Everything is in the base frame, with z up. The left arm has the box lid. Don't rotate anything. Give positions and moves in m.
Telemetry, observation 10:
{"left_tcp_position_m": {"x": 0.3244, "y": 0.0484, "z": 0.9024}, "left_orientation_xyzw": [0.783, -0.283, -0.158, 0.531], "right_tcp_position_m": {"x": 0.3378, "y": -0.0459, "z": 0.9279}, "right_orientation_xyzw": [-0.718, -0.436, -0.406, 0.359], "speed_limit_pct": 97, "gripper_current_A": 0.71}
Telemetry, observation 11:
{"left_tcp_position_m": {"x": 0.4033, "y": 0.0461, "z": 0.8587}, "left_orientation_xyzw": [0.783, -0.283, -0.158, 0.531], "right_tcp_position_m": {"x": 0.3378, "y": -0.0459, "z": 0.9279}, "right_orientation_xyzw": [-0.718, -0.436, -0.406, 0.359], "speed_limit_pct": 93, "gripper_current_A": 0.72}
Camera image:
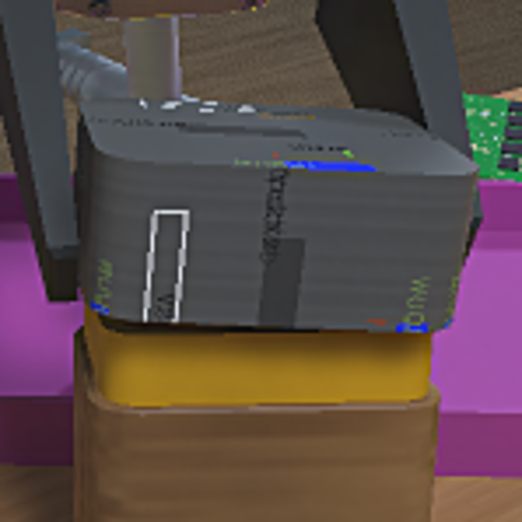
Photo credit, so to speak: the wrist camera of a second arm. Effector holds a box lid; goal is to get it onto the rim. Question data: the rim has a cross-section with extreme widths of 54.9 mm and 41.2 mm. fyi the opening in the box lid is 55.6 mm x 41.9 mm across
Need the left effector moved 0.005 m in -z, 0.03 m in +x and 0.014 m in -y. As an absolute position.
{"x": 0.4333, "y": 0.0321, "z": 0.8537}

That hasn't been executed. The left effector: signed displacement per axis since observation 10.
{"x": 0.0789, "y": -0.0023, "z": -0.0437}
